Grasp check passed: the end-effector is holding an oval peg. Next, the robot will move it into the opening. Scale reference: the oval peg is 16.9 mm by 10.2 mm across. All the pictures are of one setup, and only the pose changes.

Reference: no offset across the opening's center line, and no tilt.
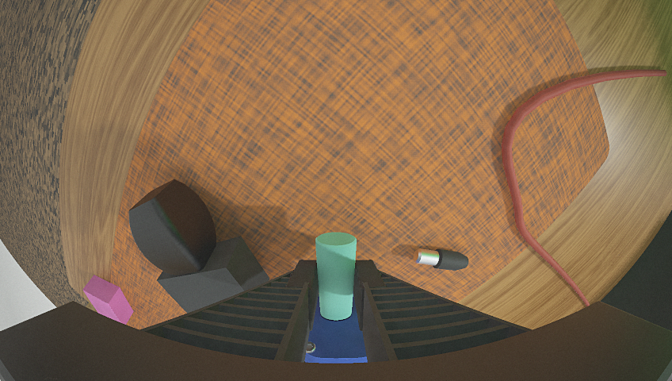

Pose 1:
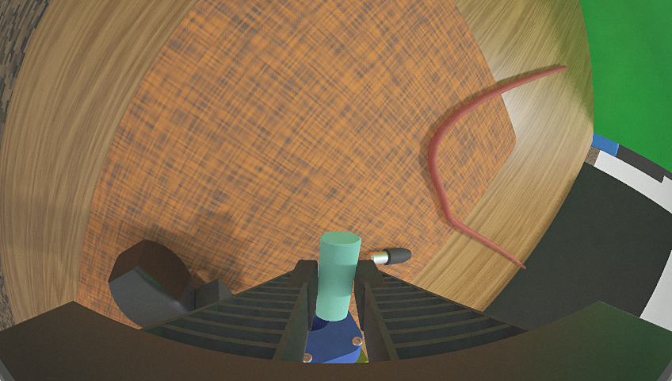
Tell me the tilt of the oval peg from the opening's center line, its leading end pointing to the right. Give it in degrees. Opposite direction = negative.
-4
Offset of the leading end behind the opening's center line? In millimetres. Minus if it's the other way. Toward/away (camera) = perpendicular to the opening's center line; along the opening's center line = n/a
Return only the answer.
-7.8
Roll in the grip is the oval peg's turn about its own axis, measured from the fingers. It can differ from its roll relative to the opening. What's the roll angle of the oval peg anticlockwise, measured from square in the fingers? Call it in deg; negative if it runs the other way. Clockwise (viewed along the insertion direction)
0
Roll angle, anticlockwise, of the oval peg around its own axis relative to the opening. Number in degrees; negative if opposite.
-22
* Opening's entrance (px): [315, 323]
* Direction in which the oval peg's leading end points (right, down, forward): [-0.09, 0.90, 0.43]

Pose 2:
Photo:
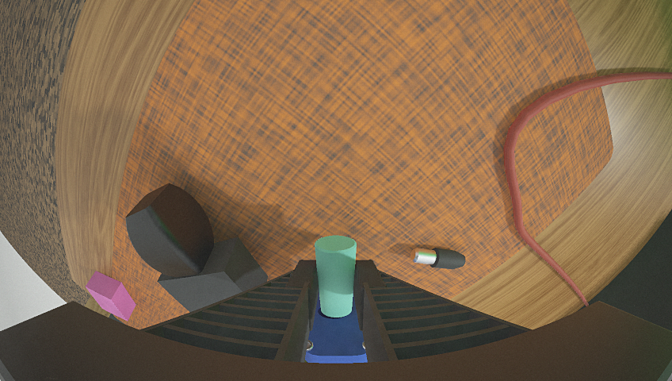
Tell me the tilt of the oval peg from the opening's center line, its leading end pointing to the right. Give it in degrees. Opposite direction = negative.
0
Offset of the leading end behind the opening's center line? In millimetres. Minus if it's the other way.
-0.4
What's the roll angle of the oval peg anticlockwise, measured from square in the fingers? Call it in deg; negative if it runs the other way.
0
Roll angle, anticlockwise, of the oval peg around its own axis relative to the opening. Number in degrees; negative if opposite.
0
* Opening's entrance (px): [333, 310]
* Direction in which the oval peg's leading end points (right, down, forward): [0.01, 0.84, 0.54]

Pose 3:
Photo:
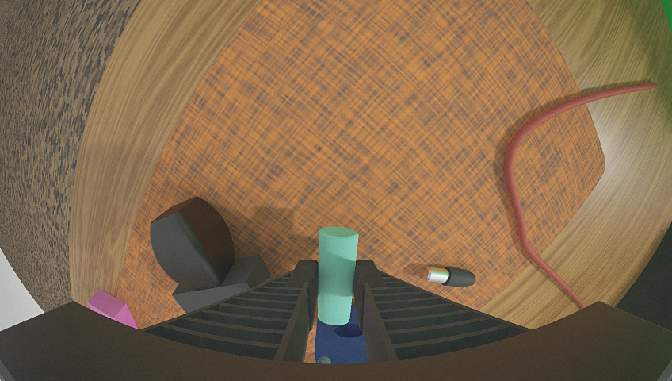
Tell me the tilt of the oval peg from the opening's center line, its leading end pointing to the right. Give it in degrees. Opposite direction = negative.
-2
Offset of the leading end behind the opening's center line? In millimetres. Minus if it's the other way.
-0.4
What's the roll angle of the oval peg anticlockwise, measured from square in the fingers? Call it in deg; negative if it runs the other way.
-8
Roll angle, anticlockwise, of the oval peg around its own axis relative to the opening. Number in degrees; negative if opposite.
-7
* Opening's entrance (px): [349, 330]
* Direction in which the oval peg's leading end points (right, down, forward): [-0.05, 0.95, 0.30]

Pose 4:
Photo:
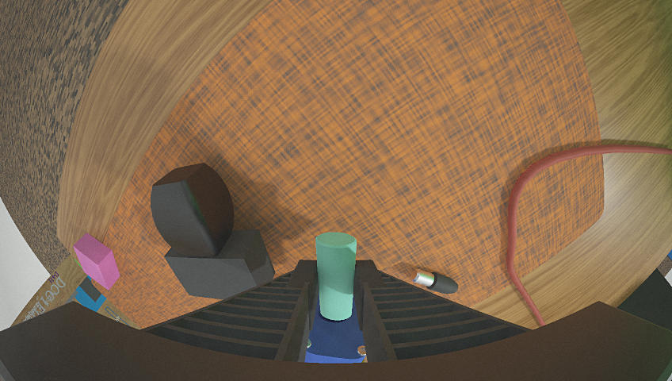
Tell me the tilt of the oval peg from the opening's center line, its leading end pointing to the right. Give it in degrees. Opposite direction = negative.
11
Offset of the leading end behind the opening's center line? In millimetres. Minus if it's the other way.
-4.7
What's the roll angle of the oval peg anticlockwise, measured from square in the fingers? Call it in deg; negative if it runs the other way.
-6
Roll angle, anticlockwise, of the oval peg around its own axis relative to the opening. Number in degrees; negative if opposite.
-3
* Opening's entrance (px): [332, 314]
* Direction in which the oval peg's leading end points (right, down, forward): [0.00, 0.89, 0.46]

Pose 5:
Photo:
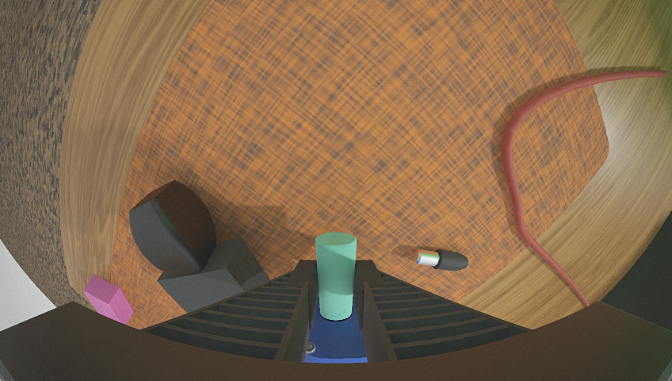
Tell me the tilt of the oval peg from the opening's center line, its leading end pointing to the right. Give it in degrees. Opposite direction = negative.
0
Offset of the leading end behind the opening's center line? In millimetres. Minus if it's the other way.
0.1
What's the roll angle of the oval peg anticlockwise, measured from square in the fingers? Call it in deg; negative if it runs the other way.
0
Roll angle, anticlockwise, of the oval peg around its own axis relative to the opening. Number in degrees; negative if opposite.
0
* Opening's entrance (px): [335, 313]
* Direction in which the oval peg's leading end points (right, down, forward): [0.00, 0.89, 0.46]

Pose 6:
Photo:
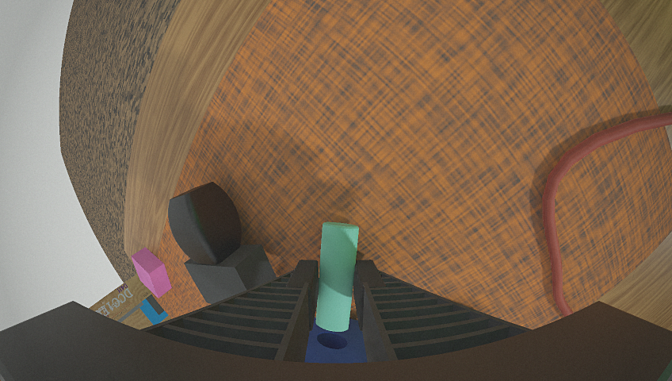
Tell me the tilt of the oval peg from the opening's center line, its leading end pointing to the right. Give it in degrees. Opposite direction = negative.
-4
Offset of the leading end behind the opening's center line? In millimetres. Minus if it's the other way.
0.0
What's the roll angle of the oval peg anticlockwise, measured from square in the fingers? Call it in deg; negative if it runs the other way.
-18
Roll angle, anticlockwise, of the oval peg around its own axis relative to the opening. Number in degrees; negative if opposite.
2
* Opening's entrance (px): [331, 340]
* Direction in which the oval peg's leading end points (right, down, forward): [-0.08, 1.00, 0.02]

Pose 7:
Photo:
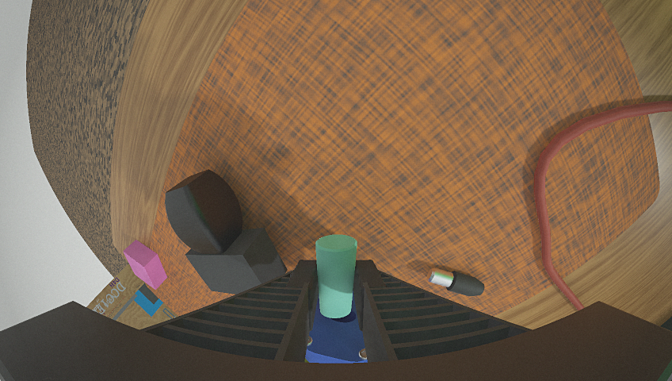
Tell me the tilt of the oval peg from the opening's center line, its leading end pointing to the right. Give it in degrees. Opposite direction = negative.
0
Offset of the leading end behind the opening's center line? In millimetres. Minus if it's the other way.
-1.0
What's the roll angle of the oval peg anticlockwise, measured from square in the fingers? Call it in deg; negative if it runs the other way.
4
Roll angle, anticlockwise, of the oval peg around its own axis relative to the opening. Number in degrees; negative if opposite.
19
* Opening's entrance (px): [341, 314]
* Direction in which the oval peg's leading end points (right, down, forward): [-0.01, 0.86, 0.52]
